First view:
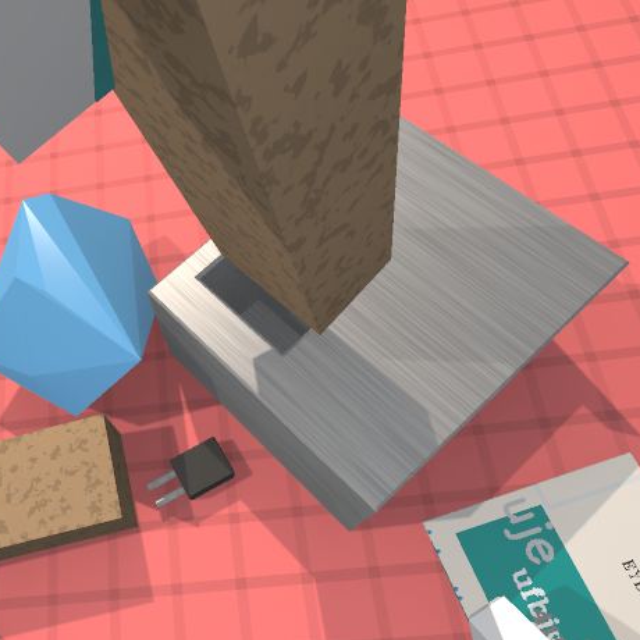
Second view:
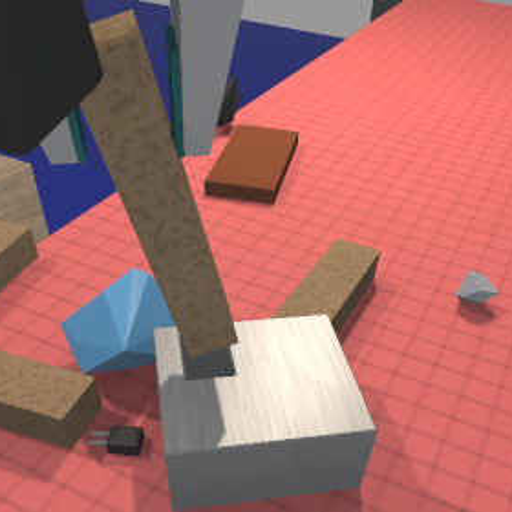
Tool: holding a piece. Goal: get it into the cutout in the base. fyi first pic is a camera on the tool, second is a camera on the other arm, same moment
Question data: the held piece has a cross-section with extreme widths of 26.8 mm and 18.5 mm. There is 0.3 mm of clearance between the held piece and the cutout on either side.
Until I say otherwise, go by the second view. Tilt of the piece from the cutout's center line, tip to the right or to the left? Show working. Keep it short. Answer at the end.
Tip at (209, 327)
50 mm back along its center line: (162, 202)
If it were straight, that would be at (205, 195)
The difference has a component of 43.1 px to the left
At about 3.31 px/mm, that's 43.1 / 3.31 = 13.0 mm
Its tail end leans asin(13.0 / 50) = 15° that way, so its tip points to the right
=> right

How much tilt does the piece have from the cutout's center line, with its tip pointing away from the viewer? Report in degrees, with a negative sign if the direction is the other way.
1

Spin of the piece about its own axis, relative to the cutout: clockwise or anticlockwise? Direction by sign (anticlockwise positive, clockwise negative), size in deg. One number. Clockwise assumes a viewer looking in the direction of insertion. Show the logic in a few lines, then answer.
Across its tip, its midline runs from (185, 335) to (232, 320)
Matched to the cutout, that would run from (185, 334) to (232, 320)
So it's rolled about 1° anticlockwise
=> 1

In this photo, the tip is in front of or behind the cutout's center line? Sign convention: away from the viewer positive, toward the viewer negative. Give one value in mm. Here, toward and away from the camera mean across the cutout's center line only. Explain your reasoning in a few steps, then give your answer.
The second view: tip at (209, 327), cutout at (206, 354)
The first view: tip at (301, 256), cutout at (269, 286)
Let g be the gap along the axis, d the offset away from the second view's camera, and s the offset to the right in the second view
s ≈ 1.4 mm
In the second view it looks 9.7 mm out along the axis: 0.76 g + 0.65 d = 9.7
In the first view it looks 5.8 mm across the axis (right is positive): -0.64 d + 0.76 s = 5.8
Solving: g = 19.1 mm, d = -7.4 mm
=> -7.4
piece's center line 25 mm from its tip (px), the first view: (279, 189)
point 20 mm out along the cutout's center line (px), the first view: (271, 233)
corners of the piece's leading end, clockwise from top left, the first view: (283, 182), (391, 259), (320, 335), (220, 253)
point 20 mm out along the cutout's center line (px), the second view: (205, 313)
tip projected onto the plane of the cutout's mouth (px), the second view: (210, 366)
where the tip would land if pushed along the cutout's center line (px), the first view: (295, 305)

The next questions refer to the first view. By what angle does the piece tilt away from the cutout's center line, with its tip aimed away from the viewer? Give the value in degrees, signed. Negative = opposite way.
11

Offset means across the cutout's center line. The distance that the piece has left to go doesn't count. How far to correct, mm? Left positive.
6.0 mm

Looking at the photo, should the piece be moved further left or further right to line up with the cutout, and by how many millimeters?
Further left, 6.0 mm
